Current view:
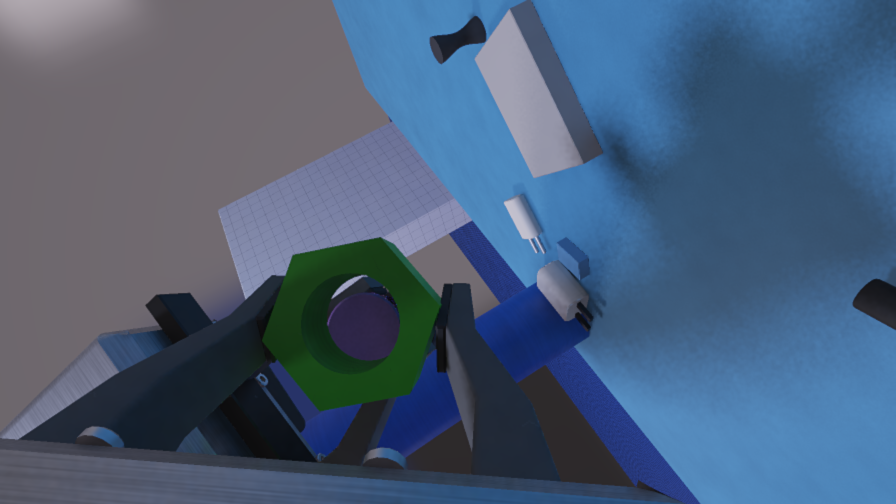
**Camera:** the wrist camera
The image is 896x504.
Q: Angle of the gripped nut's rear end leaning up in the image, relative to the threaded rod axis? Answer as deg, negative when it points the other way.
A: -4

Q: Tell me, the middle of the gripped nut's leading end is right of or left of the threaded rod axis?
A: right

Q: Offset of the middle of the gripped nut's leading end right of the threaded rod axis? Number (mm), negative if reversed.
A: +2.1

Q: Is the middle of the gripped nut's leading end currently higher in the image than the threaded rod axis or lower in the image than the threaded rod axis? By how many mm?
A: higher, 3.5 mm

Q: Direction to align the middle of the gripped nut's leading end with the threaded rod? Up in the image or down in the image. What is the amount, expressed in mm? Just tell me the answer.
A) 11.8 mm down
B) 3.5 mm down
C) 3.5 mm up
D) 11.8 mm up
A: B
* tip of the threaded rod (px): (363, 331)
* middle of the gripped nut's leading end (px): (368, 317)
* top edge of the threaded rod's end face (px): (364, 294)
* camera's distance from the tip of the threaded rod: 11.8 cm
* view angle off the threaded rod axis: 14 degrees

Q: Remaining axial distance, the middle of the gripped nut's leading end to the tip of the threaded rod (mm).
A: Unclear from nearly end-on: probably 0 to 11 mm. A look from the side would settle it.
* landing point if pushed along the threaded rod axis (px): (372, 317)
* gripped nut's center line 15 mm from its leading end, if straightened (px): (351, 317)
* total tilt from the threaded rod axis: 4 degrees
